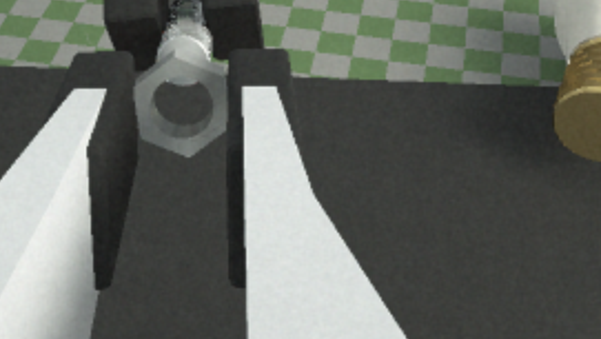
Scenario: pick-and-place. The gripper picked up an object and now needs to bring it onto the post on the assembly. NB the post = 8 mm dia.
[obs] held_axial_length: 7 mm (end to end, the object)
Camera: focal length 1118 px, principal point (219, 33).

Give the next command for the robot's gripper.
Tilt the object's back end 3 degrees away from the camera, pivoting on its leading end. Shift the object 0.001 m left and 0.005 m towards the camera. Then push it straight on.
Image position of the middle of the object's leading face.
(184, 96)
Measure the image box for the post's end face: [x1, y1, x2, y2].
[156, 36, 209, 87]
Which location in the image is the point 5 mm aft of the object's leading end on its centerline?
(182, 104)
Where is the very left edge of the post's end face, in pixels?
(157, 57)
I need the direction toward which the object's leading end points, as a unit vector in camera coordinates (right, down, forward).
[0.02, -0.18, 0.98]
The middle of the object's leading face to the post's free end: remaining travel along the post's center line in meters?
0.001 m
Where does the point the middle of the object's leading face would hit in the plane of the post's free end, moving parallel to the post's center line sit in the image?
(184, 95)
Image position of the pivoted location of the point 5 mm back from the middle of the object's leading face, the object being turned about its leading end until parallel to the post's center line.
(182, 106)
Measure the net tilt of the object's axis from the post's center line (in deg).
3 degrees
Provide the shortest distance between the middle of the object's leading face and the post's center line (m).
0.005 m
